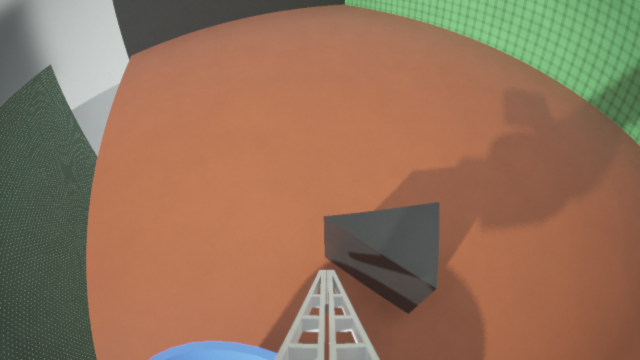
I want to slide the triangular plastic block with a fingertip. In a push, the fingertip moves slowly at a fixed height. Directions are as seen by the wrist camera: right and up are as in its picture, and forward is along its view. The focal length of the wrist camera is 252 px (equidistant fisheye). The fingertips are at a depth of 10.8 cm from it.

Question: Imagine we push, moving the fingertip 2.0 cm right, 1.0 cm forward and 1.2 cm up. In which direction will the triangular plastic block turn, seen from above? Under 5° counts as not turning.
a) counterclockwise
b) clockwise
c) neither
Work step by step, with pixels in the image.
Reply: The push goes from (326, 274) to (367, 243).
In the image, it goes mostly right.
The center of mass is at (391, 254). Projected to the push's height, it's at (396, 244).
The push's line passes above the center of mass.
Pushing right, above the center of mass, turns it clockwise.
Answer: b
